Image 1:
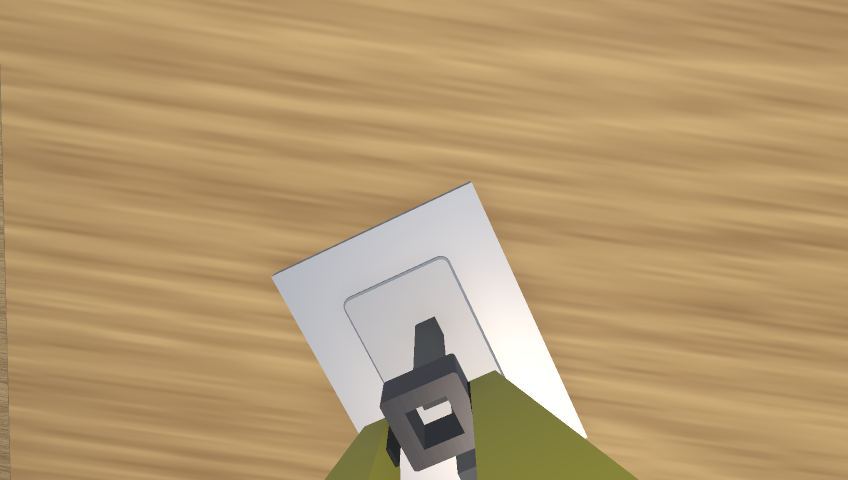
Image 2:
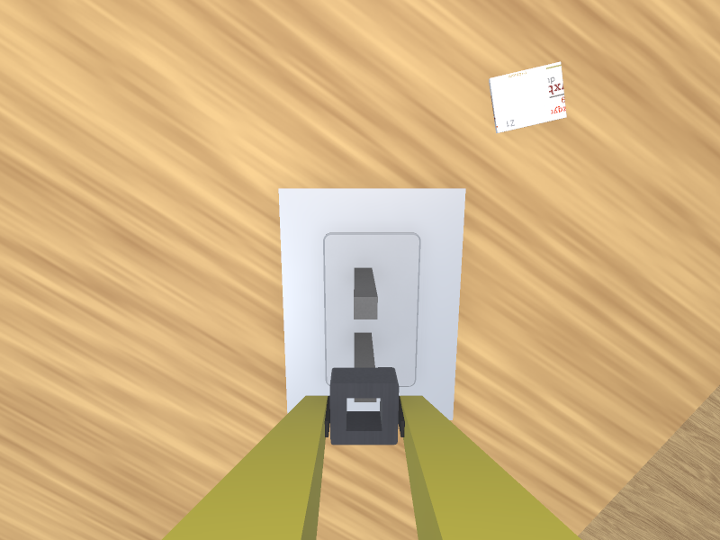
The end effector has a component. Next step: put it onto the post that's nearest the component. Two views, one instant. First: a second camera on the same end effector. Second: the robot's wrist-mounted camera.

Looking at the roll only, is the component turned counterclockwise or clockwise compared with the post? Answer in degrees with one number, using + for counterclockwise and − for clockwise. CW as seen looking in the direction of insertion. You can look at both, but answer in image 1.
0

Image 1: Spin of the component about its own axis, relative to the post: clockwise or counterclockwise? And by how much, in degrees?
0°
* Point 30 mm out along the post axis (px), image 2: [367, 442]
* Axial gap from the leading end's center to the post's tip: 4 mm
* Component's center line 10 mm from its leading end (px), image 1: [434, 419]
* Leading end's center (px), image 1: [434, 400]
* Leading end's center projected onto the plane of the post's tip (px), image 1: [434, 393]
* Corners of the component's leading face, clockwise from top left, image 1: [382, 382], [453, 351], [485, 416], [416, 446]
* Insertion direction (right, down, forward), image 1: [0.00, -0.21, 0.98]
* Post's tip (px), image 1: [431, 393]
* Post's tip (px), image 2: [365, 391]
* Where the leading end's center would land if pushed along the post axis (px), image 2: [363, 390]
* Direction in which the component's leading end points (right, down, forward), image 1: [0.00, -0.21, 0.98]
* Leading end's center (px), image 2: [363, 396]
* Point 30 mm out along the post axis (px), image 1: [432, 456]
